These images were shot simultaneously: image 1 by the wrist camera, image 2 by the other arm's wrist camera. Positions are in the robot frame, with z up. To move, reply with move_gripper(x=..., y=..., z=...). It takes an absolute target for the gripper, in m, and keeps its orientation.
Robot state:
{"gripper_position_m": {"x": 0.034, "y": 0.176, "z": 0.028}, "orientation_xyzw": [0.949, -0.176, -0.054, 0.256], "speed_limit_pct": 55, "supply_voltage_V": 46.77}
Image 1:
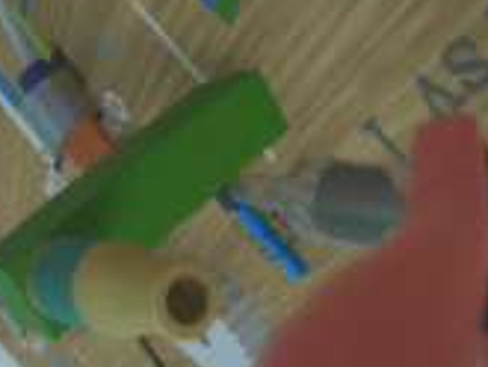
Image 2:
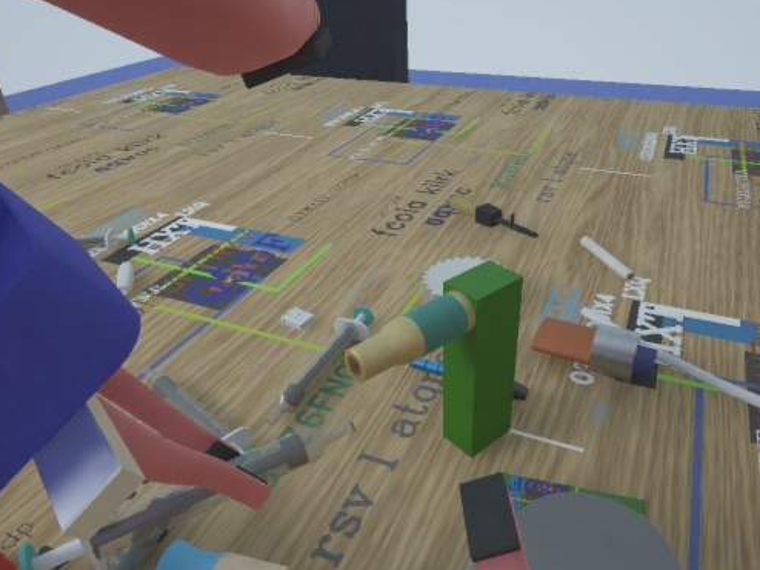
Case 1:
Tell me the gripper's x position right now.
0.034 m
